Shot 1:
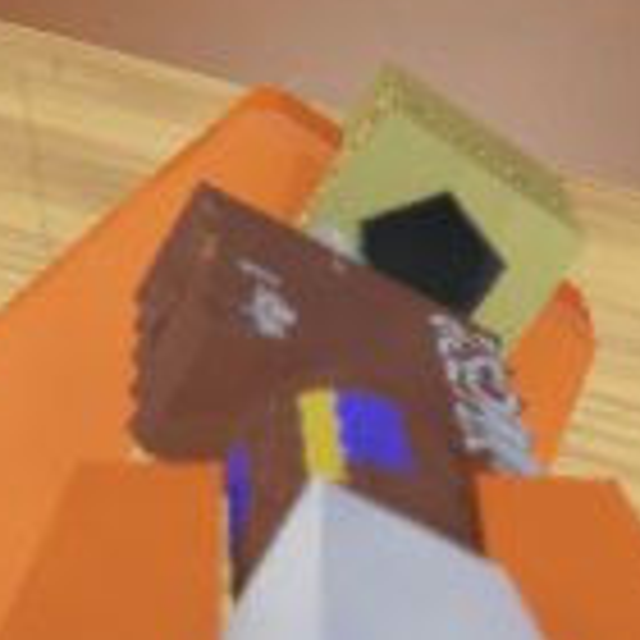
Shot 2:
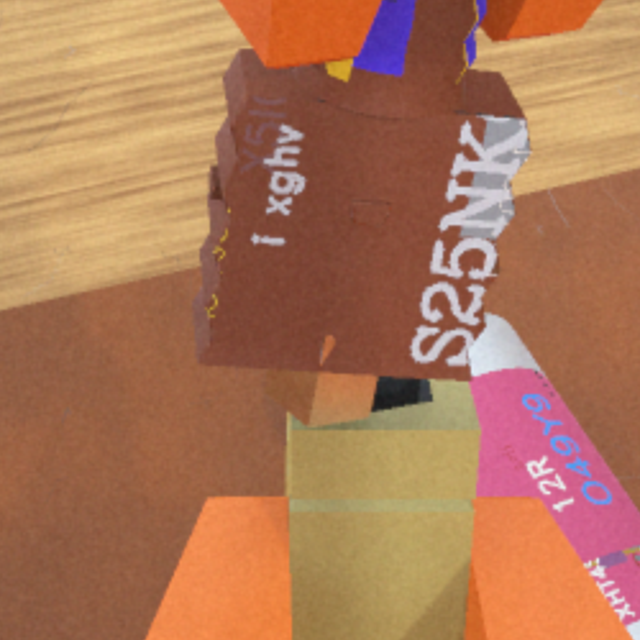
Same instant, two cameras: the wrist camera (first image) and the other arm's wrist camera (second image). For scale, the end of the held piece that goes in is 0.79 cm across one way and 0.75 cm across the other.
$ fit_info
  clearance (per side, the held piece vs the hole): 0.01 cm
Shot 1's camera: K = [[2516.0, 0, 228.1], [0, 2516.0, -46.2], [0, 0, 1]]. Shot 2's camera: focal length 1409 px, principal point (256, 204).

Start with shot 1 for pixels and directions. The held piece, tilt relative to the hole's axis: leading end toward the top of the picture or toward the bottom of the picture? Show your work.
Leading end at (314, 287)
30 mm back along its center line: (347, 513)
If it were straight, that would be at (302, 427)
The difference has a component of 88.2 px toward the bottom of the picture
At about 21.29 px/mm, that's 88.2 / 21.29 = 4.1 mm
Its back end leans asin(4.1 / 30) = 8° that way, so its leading end points toward the top of the picture
=> Up
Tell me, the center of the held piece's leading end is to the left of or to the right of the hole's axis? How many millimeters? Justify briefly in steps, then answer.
Leading end at (314, 287), hole at (425, 267)
Gap along the axis ≈ 1.4 mm
Pushed straight in, it lands at (314, 282)
Its miss has a component of 111.2 px left
Scale that way ≈ 17.19 px/mm
Offset = 111.2 / 17.19 = 6.5 mm
=> Left, 6.5 mm
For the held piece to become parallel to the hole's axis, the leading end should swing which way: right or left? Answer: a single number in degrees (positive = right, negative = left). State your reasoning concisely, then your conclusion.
Leading end at (314, 287)
30 mm back along its center line: (347, 513)
If it were straight, that would be at (302, 427)
The difference has a component of 45.0 px right
At about 21.74 px/mm, that's 45.0 / 21.74 = 2.1 mm
Its back end leans asin(2.1 / 30) = 4° that way, so its leading end points left
=> 4
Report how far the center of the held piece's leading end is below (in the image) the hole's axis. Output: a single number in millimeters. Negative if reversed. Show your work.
Leading end at (314, 287), hole at (425, 267)
Gap along the axis ≈ 1.4 mm
Pushed straight in, it lands at (314, 282)
Its miss has a component of 16.7 px toward the bottom of the picture
Scale that way ≈ 16.93 px/mm
Offset = 16.7 / 16.93 = 1.0 mm
=> 1.0
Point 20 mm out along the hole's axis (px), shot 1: (436, 348)
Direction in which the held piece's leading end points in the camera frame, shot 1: [-0.02, -0.22, 0.98]
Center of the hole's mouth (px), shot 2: (378, 381)
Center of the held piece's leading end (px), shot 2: (318, 396)
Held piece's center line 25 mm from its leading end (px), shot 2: (378, 88)
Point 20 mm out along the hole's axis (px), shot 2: (389, 139)
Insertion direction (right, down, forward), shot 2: [0.00, 0.91, 0.42]
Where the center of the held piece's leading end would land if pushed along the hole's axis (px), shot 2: (318, 413)
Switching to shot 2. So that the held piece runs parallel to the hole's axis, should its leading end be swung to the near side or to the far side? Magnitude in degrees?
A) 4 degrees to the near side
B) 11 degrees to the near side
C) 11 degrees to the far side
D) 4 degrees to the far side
A
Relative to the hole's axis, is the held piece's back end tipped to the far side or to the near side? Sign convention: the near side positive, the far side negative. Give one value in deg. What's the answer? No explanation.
4
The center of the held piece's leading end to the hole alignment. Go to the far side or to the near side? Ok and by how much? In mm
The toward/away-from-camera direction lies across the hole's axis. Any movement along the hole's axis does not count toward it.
Far side, 4.8 mm
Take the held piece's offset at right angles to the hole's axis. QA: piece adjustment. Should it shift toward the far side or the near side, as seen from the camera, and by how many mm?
Far side, 4.8 mm
